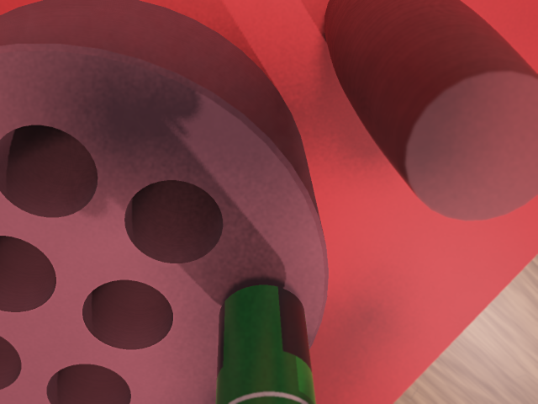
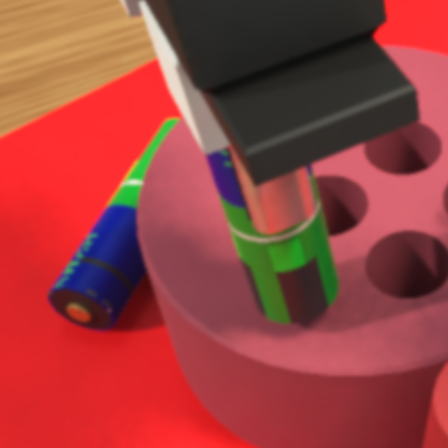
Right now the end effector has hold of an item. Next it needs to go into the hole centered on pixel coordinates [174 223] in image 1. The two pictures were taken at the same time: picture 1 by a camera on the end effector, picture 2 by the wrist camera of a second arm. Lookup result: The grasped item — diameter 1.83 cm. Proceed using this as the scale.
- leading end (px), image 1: x=262, y=315
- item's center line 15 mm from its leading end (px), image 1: x=264, y=371
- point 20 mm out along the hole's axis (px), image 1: x=163, y=283
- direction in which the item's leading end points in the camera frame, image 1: [-0.05, -0.57, 0.82]
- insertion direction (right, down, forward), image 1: [-0.05, -0.49, 0.87]
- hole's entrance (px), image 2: x=408, y=263
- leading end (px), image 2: x=297, y=290
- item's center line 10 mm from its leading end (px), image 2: x=288, y=260
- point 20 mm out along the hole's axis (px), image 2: x=407, y=206
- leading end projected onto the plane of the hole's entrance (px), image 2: x=299, y=306
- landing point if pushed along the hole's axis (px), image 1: x=261, y=297
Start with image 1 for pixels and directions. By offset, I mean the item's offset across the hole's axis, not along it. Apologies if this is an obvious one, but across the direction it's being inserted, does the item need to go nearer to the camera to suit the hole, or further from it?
nearer
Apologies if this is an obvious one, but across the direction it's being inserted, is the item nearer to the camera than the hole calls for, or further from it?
further
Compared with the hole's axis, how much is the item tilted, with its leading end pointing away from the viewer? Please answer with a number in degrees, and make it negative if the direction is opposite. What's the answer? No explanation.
-5
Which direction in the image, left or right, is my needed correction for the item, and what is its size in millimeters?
Left, 19 mm
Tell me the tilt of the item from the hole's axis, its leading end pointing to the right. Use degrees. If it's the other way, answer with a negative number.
0
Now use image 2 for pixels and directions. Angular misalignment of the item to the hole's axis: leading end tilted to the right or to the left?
right
